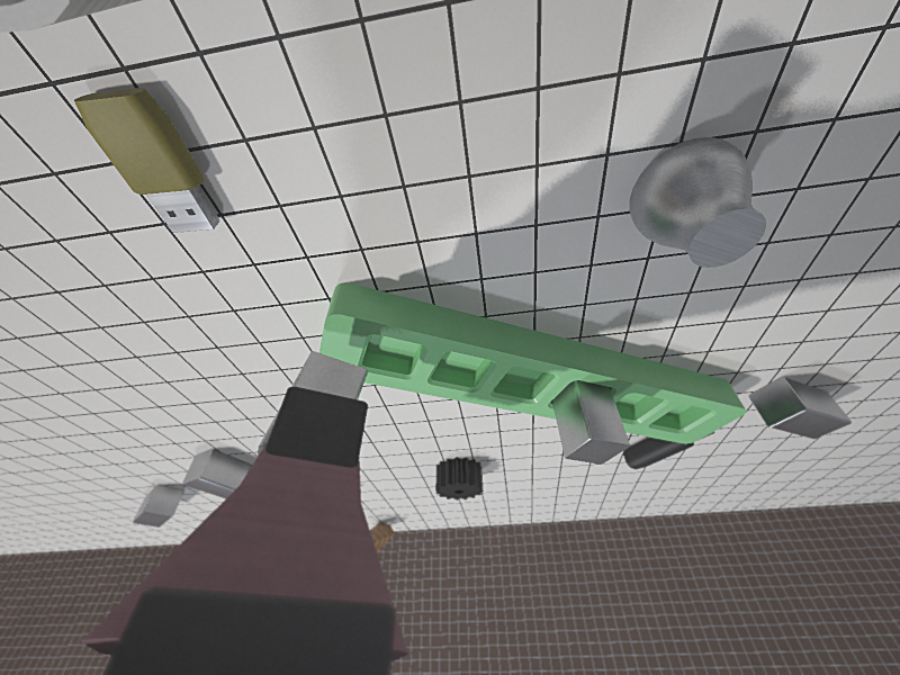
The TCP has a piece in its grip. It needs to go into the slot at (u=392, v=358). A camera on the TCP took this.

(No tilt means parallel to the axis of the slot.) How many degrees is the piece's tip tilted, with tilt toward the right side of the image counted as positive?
8°
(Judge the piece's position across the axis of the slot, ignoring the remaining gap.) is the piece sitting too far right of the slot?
no
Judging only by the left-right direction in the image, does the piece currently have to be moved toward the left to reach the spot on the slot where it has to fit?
No
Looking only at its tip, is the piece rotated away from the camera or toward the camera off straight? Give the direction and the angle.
Away from the camera, 4°
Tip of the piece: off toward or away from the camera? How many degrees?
Away, 4°
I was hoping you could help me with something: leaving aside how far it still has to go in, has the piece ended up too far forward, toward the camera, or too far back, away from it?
forward
